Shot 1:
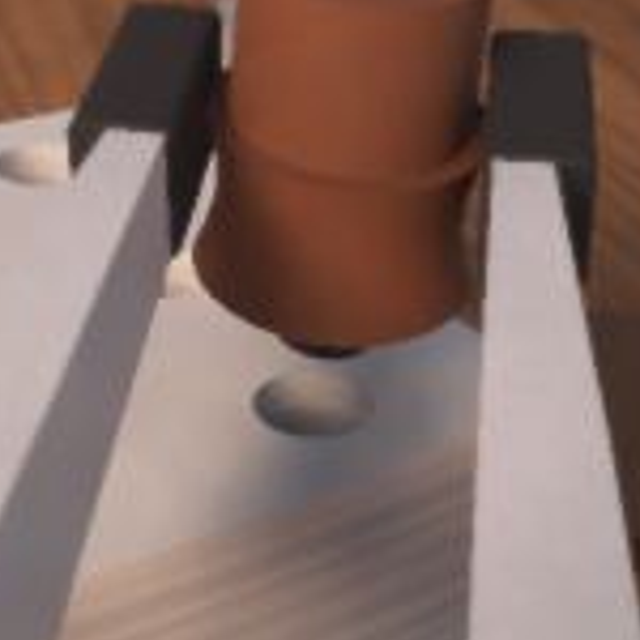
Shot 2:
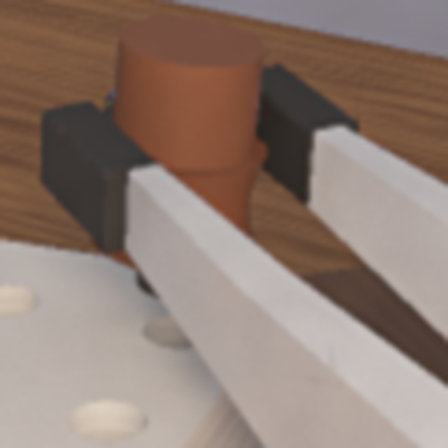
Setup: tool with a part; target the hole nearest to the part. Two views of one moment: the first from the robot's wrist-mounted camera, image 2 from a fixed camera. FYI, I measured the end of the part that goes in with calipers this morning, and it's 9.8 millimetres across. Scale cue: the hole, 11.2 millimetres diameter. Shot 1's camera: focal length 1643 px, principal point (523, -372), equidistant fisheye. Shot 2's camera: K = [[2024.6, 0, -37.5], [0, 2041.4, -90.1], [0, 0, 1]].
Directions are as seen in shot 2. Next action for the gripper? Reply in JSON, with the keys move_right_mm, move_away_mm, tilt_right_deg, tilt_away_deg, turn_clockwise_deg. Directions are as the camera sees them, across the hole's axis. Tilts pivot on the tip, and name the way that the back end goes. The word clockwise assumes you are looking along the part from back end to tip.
{"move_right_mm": 1.8, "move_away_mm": -4.5, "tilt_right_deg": -7, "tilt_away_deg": 2, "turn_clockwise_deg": 0}
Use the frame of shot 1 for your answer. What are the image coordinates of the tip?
(324, 330)
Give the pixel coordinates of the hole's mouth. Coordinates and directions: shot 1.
(312, 403)
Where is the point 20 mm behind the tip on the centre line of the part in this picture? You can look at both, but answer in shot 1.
(345, 151)
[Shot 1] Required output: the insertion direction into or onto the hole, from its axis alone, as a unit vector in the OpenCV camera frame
[-0.06, 0.99, 0.12]
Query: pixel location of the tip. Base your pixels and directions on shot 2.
(166, 285)
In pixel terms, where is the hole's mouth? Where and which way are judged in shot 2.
(179, 331)
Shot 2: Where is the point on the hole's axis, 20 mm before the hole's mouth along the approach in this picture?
(177, 207)
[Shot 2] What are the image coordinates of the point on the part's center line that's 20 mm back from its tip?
(178, 164)
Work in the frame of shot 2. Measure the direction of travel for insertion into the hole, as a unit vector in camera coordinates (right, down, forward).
[0.05, 0.97, 0.25]
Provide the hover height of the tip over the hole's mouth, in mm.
5
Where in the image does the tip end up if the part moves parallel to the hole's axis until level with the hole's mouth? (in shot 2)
(167, 317)
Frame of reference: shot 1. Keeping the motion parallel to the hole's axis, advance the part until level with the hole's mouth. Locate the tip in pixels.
(324, 376)
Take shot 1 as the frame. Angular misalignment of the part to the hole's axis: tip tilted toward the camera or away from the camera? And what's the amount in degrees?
5.0 degrees away
